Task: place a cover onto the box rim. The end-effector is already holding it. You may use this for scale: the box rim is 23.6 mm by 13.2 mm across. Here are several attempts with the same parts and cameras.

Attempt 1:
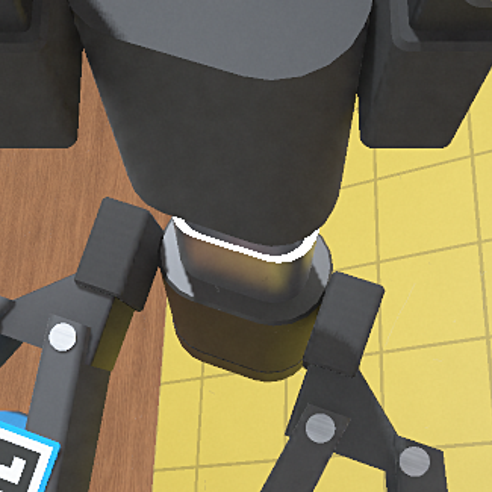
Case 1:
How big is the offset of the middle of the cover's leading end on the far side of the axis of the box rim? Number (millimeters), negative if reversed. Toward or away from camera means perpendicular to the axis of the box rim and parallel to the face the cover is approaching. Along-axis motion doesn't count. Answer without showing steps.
-5.6

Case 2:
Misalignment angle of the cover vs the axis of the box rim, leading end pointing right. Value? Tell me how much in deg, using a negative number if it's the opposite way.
2

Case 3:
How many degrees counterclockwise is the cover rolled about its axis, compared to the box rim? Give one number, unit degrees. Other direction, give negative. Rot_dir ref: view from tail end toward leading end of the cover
-2

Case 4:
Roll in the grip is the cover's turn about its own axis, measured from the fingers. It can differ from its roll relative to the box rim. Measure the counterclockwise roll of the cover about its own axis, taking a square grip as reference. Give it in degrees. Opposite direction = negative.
-22

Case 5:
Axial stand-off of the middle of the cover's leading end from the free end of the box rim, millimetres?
22.7 mm

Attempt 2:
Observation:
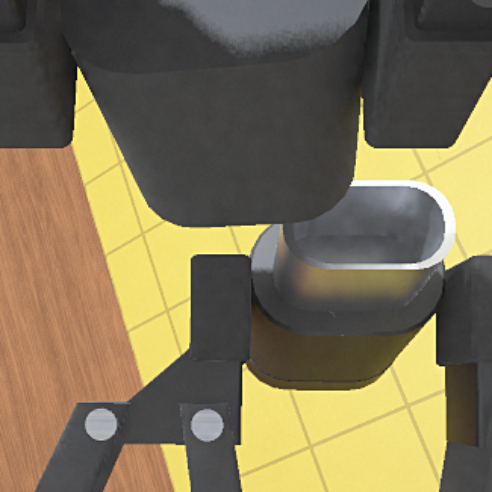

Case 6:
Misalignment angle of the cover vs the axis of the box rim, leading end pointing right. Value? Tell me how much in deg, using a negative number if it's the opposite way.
7

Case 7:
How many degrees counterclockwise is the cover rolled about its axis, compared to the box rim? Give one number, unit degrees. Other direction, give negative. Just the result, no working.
0

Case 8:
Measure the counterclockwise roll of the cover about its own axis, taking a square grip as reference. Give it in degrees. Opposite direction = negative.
0

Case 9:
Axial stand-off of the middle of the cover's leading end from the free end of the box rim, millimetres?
10.1 mm

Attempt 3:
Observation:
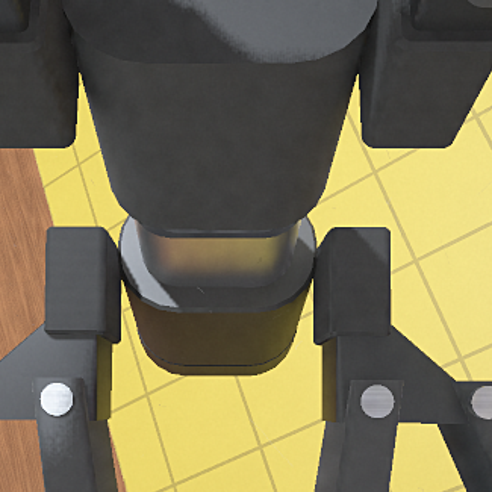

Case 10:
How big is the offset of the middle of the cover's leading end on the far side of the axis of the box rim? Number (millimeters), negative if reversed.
0.0

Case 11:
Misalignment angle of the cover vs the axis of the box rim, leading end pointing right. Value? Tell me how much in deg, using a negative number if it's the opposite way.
0

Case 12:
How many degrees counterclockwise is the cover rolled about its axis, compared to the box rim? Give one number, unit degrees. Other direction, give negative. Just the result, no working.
0

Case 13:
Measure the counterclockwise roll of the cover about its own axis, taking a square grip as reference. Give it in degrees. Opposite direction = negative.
0

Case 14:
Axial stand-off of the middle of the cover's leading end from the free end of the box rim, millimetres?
6.6 mm

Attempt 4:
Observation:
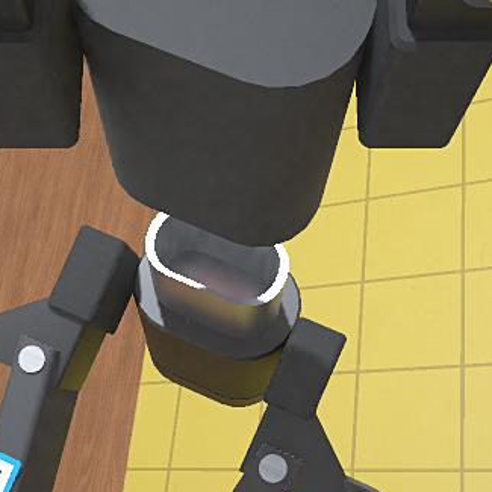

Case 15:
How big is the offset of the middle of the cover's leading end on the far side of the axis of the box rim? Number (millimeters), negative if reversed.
-0.1

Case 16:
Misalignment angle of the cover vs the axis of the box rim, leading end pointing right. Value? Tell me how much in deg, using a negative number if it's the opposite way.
0

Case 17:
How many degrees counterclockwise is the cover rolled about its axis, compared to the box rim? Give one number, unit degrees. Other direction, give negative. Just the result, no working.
0

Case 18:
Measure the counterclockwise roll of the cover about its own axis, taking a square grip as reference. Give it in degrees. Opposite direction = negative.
-24

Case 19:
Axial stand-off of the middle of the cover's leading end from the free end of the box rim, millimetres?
27.6 mm

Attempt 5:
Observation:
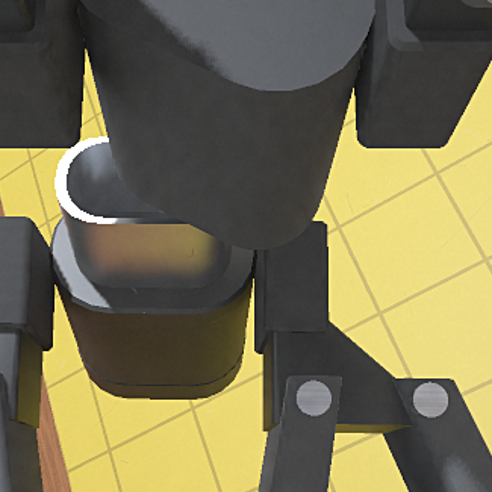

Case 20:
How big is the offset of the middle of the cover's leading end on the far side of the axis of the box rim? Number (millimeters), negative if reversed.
-0.4

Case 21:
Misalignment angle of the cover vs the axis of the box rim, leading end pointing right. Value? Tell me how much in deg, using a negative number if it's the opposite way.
2

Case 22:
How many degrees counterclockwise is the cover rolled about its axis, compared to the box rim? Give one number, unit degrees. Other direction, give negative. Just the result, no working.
-28

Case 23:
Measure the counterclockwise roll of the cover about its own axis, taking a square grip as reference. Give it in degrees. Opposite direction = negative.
-28

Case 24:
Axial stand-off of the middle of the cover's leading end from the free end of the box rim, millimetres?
2.6 mm
